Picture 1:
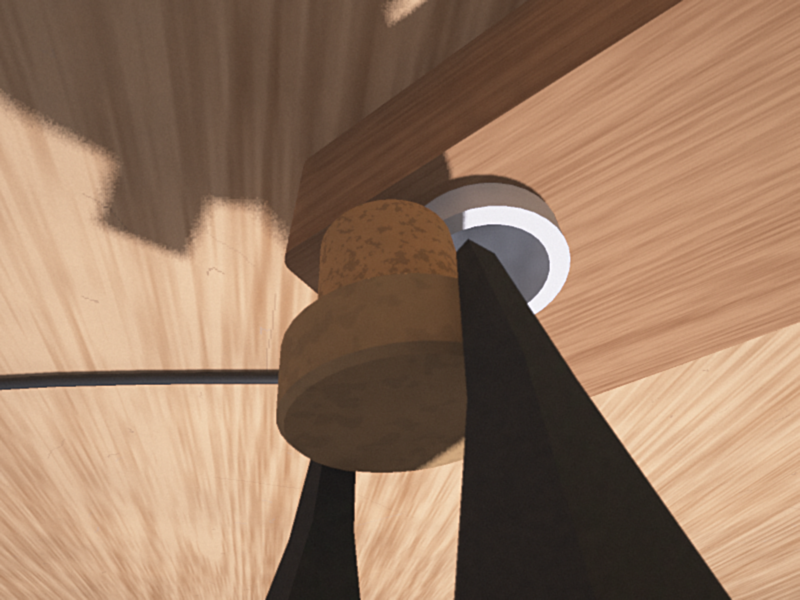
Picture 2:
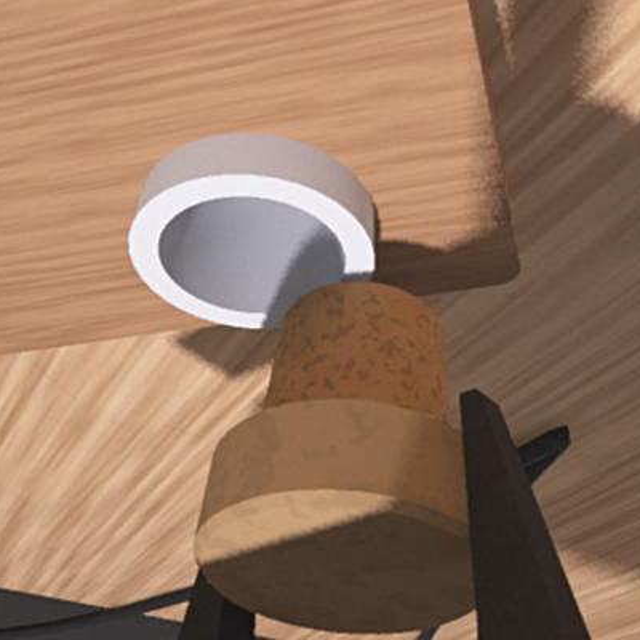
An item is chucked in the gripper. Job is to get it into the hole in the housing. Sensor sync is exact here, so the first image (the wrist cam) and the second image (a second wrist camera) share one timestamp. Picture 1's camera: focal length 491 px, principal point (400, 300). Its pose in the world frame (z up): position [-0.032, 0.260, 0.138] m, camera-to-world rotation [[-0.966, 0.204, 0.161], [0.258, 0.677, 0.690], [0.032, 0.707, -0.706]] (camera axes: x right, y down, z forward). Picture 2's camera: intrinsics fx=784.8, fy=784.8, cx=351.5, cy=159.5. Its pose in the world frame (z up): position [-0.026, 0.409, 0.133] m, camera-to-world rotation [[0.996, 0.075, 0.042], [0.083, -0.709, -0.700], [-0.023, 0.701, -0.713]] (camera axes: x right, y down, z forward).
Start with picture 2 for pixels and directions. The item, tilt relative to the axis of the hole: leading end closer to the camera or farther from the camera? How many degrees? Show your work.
Leading end at (362, 336)
30 mm back along its center line: (346, 552)
If it were straight, that would be at (358, 562)
The difference has a component of 8.1 px closer to the camera
At about 3.22 px/mm, that's 8.1 / 3.22 = 2.5 mm
Its back end leans asin(2.5 / 30) = 5° that way, so its leading end points farther from the camera
Answer: Farther, 5 degrees

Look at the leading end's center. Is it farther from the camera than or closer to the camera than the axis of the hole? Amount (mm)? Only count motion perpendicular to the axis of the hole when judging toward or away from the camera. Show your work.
Picture 2: leading end at (362, 336), hole at (252, 259)
Picture 1: leading end at (387, 252), hole at (484, 276)
Let g be the gap along the axis, d the offset away from picture 2's camera, and s the offset to the right in picture 2
s ≈ 15.7 mm
In picture 2 it looks 8.7 mm out along the axis: 0.79 g + 0.61 d - 0.06 s = 8.7
In picture 1 it looks -7.9 mm out along the axis: 0.69 g - 0.72 d - 0.01 s = -7.9
Solving: g = 2.2 mm, d = 12.9 mm
Answer: Farther, 12.9 mm

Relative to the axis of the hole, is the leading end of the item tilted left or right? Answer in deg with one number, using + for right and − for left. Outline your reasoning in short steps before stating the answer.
Leading end at (362, 336)
30 mm back along its center line: (346, 552)
If it were straight, that would be at (358, 562)
The difference has a component of 13.5 px left
At about 8.8 px/mm, that's 13.5 / 8.8 = 1.5 mm
Its back end leans asin(1.5 / 30) = 3° that way, so its leading end points right
Answer: 3
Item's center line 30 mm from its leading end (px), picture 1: (406, 405)
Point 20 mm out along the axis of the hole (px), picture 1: (503, 359)
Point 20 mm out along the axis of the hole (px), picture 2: (232, 399)
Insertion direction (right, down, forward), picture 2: [0.02, -0.70, 0.71]
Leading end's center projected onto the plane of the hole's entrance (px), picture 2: (362, 322)
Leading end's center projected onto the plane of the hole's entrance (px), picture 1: (386, 244)
